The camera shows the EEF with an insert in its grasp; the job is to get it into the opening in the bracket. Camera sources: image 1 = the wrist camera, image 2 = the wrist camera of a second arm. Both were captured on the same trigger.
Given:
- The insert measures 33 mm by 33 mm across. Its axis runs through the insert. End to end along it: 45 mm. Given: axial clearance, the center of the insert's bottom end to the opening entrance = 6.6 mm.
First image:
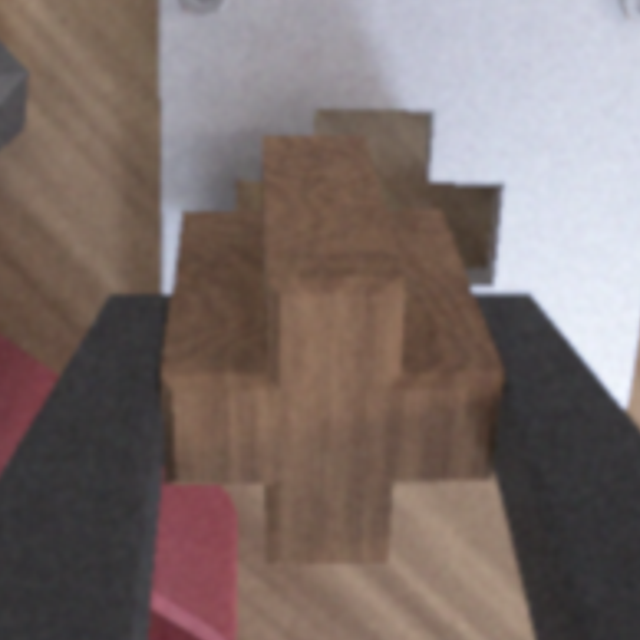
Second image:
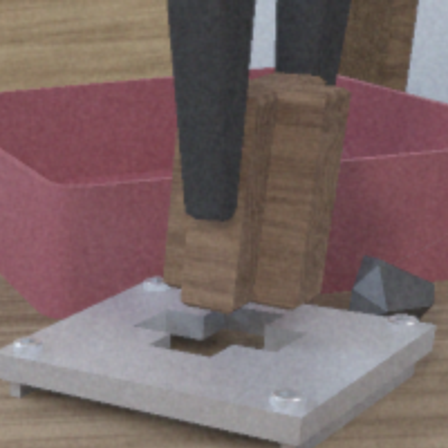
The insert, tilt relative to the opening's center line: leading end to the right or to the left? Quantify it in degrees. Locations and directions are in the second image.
left, 2 deg
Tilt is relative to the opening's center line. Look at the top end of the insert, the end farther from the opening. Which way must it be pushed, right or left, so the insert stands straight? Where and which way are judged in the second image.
Left
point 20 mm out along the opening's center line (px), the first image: (382, 304)
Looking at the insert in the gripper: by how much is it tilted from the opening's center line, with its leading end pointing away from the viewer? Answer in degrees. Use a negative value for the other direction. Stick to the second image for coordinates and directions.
+1
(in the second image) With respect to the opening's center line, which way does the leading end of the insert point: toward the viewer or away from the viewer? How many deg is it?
away, 1 deg
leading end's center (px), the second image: (239, 292)
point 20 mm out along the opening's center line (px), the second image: (225, 242)
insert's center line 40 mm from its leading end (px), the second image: (261, 111)
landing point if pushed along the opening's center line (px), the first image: (308, 232)
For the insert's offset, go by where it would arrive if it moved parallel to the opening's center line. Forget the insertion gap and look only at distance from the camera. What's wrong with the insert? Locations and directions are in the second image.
Too far from the camera.
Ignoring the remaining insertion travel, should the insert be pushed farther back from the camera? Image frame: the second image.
No.
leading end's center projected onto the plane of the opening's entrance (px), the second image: (236, 320)
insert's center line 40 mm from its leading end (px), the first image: (329, 409)
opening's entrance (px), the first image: (368, 235)
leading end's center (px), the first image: (310, 253)
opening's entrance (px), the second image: (218, 329)
